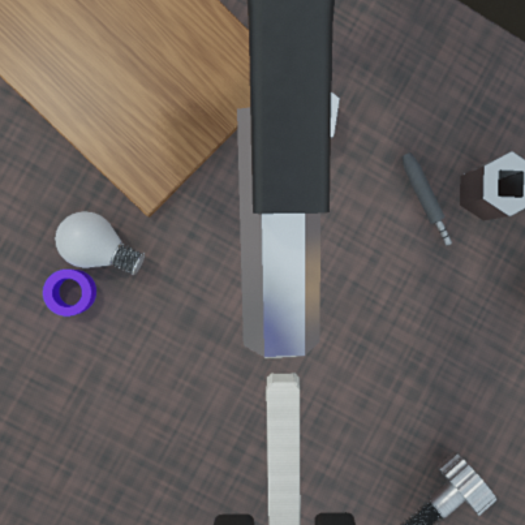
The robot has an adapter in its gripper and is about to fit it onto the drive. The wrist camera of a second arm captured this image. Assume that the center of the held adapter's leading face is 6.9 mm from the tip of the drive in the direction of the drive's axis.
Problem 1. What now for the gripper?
Roll the adapter 5° clockwise, as seen from its rear end. Then push it straight on.

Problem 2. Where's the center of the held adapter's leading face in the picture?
(281, 344)

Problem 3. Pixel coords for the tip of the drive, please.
(282, 378)

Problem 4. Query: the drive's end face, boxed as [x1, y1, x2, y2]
[269, 372, 296, 383]

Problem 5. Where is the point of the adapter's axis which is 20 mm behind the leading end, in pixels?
(280, 243)

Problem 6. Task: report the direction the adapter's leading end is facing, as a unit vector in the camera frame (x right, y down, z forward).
[0.01, 0.98, 0.21]

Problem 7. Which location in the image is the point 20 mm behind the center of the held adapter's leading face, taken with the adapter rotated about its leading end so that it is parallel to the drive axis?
(280, 243)

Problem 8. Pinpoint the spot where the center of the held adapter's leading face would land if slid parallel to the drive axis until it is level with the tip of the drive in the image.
(282, 378)
